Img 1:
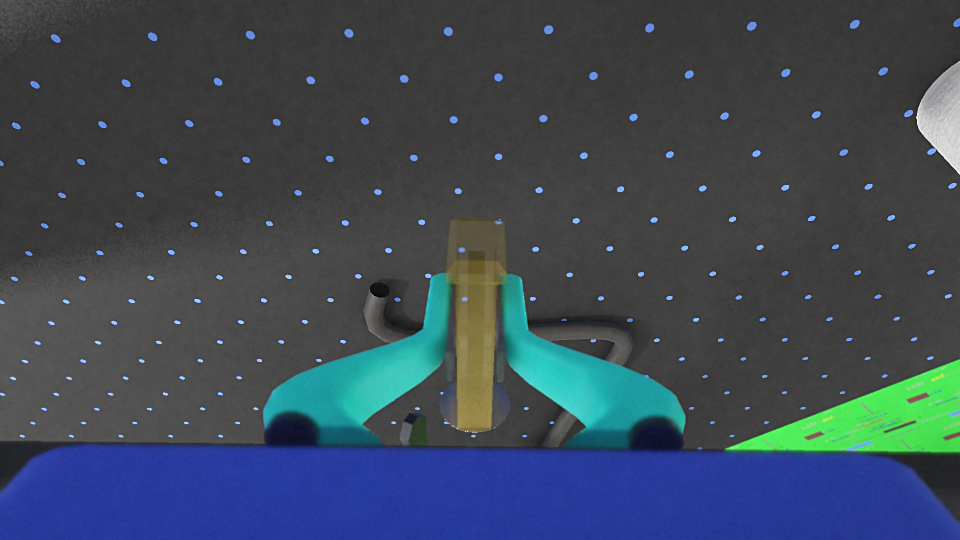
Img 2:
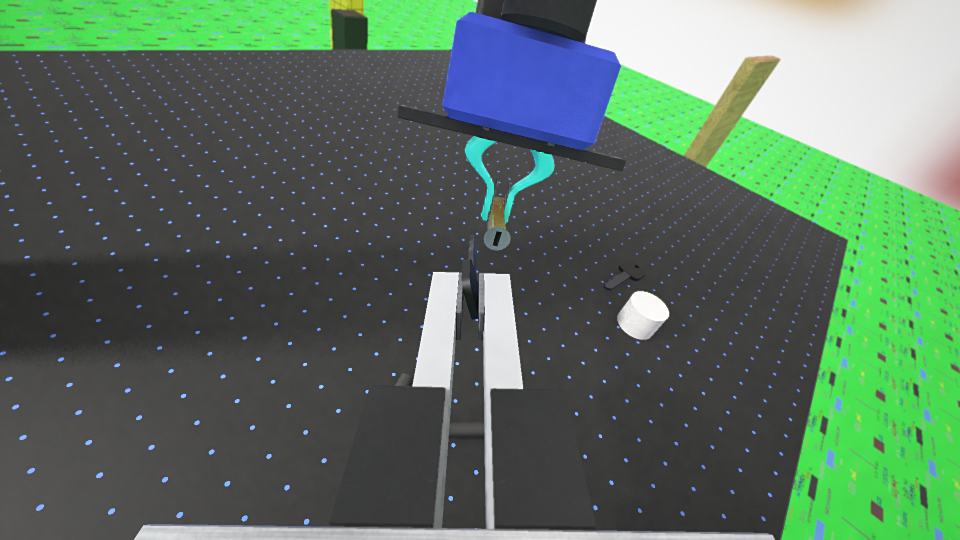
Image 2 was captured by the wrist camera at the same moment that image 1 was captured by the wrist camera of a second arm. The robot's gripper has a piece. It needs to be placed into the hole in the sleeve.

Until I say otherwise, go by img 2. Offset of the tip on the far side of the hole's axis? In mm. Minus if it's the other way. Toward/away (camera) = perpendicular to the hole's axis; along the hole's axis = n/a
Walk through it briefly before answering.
Img 2: tip at (473, 237), hole at (497, 238)
Img 1: tip at (410, 418), hole at (474, 403)
Let g be the gap along the axis, d the offset away from img 2's camera, and s the offset to the right in img 2
s ≈ -12.3 mm
In img 2 it looks -1.9 mm out along the axis: 0.49 g + 0.87 d + 0.06 s = -1.9
In img 1 it looks 3.2 mm out along the axis: 0.66 g - 0.73 d + 0.2 s = 3.2
Solving: g = 4.4 mm, d = -3.8 mm
So: -3.8
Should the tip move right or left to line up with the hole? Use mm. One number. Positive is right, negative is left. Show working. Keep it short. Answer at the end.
Tip at (473, 237), hole at (497, 238)
Gap along the axis ≈ 4.3 mm
Pushed straight in, it lands at (473, 233)
Its miss has a component of 23.6 px left
Scale that way ≈ 1.92 px/mm
Offset = 23.6 / 1.92 = 12.3 mm
So: 12.3
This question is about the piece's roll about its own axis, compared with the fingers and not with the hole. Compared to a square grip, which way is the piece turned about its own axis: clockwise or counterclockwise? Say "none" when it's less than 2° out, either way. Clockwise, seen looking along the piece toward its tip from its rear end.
counterclockwise
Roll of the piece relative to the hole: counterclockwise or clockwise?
counterclockwise
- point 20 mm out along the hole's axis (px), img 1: (473, 465)
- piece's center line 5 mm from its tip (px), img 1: (412, 434)
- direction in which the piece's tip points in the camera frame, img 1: [0.01, -0.81, -0.59]
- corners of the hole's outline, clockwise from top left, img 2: (496, 231), (501, 232), (497, 246), (492, 245)
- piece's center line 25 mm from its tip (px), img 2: (472, 263)
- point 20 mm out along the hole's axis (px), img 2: (498, 259)
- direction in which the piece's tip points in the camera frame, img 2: [0.00, -0.56, 0.83]
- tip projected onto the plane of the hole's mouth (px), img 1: (409, 404)
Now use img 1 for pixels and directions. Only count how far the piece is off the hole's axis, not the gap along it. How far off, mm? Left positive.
12.9 mm
